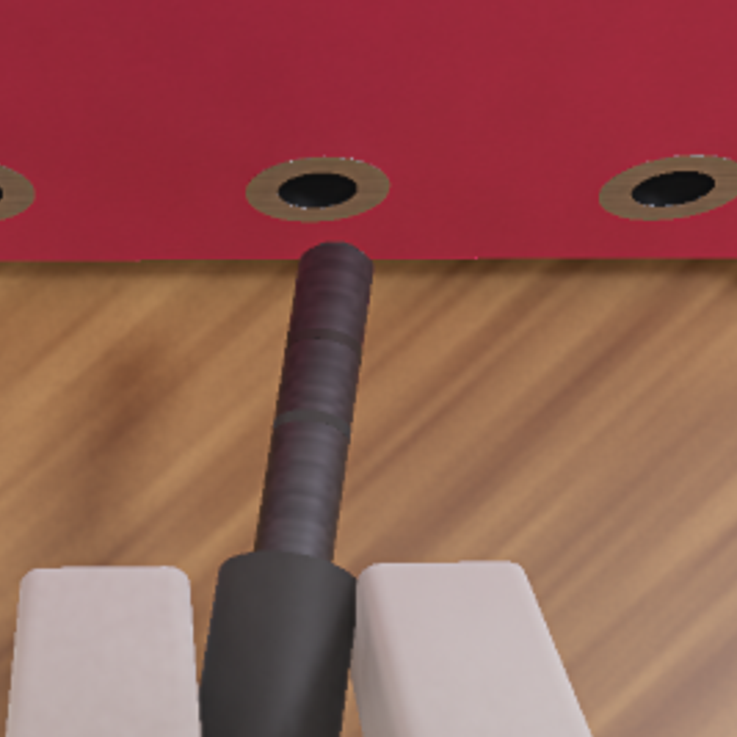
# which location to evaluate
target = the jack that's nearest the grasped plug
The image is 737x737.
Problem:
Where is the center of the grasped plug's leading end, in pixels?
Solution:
[337, 256]

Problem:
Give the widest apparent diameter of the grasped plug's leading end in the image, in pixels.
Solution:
53 px

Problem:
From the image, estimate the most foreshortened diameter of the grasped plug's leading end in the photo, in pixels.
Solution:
30 px

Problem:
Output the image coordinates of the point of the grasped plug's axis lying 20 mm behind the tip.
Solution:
[306, 467]

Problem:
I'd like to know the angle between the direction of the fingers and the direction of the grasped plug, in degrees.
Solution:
38.2°

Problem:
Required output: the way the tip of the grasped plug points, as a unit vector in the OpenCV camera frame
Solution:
[0.17, -0.93, 0.33]

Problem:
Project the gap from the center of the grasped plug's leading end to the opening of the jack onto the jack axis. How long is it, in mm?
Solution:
8.4 mm

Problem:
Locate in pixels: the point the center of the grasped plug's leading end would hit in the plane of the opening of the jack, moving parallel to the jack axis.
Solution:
[335, 163]

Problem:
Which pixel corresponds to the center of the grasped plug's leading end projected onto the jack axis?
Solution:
[319, 280]

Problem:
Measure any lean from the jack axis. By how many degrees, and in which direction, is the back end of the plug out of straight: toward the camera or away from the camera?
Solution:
11.2°, toward the camera

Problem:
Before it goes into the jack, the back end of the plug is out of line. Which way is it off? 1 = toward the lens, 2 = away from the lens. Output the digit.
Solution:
1

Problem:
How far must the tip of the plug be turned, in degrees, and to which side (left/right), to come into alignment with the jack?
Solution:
8.4 degrees, left

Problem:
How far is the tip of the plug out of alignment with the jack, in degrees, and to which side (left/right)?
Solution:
8.4 degrees, right

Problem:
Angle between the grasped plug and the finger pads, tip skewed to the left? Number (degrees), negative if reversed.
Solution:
-10.4

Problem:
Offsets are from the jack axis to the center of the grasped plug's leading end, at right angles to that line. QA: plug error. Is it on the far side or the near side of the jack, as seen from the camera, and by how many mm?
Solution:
Near side, 4.9 mm
